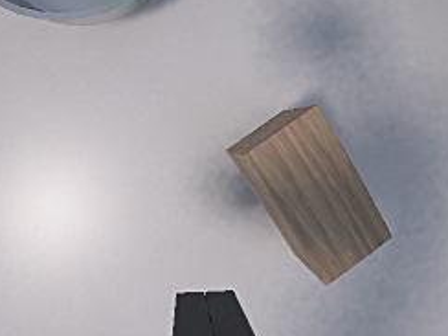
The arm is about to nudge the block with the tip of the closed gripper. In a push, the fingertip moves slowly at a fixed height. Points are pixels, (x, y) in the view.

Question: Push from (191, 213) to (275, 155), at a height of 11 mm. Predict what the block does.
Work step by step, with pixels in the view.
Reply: In the view, it goes mostly right.
The center of mass is at (304, 189). Projected to the push's height, it's at (294, 185).
The push's line passes above the center of mass.
Pushing right, above the center of mass, turns it clockwise.
Answer: It slides, and turns clockwise by about 45° (seen from above).
